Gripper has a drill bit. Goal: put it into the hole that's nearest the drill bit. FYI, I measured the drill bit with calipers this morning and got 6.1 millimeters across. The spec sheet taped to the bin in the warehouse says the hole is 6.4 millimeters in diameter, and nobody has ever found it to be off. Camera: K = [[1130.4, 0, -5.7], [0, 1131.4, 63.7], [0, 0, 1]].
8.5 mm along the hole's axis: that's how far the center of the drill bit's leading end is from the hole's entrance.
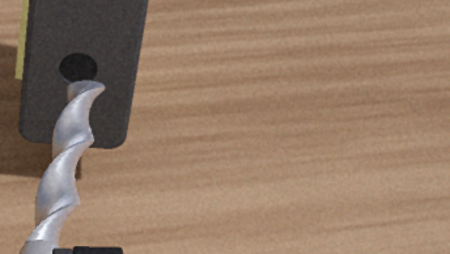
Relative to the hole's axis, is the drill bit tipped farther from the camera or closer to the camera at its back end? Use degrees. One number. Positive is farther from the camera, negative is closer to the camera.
-3

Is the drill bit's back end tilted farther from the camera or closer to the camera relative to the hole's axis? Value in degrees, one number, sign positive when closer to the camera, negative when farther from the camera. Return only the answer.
3

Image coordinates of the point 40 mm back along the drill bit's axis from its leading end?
(45, 247)

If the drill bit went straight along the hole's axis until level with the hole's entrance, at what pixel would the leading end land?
(86, 59)

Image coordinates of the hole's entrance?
(78, 69)

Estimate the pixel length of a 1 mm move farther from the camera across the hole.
5.1

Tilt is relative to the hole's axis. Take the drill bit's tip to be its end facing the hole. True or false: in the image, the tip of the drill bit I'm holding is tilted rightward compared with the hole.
True

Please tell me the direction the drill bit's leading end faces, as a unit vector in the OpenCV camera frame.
[0.20, -0.49, 0.85]

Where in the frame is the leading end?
(86, 88)

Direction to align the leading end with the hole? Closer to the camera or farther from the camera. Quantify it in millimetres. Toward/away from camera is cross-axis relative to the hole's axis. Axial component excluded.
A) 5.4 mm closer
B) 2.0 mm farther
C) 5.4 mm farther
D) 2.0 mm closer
B

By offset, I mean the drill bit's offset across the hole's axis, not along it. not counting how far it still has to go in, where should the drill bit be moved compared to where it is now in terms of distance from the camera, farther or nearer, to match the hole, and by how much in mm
farther, 2.0 mm
